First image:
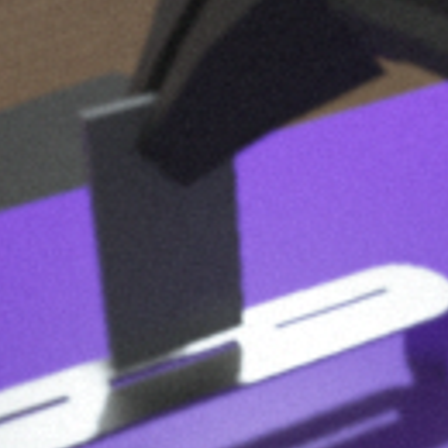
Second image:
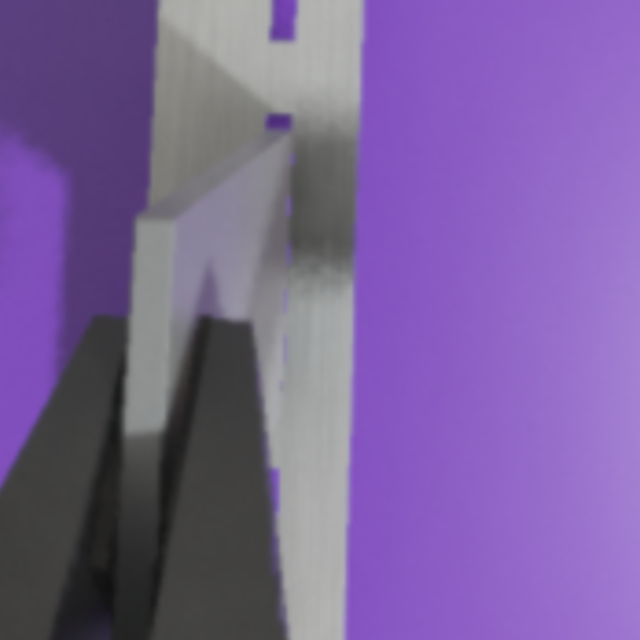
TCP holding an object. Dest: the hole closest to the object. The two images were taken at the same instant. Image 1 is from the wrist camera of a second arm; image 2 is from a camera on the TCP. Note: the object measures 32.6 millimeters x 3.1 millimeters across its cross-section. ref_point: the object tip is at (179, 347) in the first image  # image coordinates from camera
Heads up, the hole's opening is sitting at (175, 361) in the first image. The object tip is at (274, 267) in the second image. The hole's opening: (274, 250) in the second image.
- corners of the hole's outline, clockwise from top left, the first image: (104, 380), (236, 336), (243, 343), (111, 387)
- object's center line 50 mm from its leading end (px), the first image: (161, 143)
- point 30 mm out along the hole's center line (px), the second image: (234, 320)
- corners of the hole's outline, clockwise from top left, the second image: (265, 113), (293, 114), (283, 390), (254, 389)
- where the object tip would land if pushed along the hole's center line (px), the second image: (277, 261)
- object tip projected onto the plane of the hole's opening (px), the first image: (180, 358)
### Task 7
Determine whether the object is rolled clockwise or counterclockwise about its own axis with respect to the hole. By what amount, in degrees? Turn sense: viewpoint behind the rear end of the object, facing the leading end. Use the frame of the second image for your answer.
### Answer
0°
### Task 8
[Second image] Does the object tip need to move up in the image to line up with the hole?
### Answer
yes
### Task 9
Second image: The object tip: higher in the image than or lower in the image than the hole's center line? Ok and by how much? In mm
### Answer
lower, 1.3 mm
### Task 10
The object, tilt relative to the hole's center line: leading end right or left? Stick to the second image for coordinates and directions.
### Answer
right
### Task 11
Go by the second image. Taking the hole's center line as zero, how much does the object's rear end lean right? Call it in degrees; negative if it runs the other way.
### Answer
-2
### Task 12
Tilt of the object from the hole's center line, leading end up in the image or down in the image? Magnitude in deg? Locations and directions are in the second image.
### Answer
down, 2°
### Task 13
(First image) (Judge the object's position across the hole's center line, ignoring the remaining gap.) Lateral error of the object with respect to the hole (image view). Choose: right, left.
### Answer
Right
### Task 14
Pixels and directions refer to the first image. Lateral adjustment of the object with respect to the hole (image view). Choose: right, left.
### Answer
Left
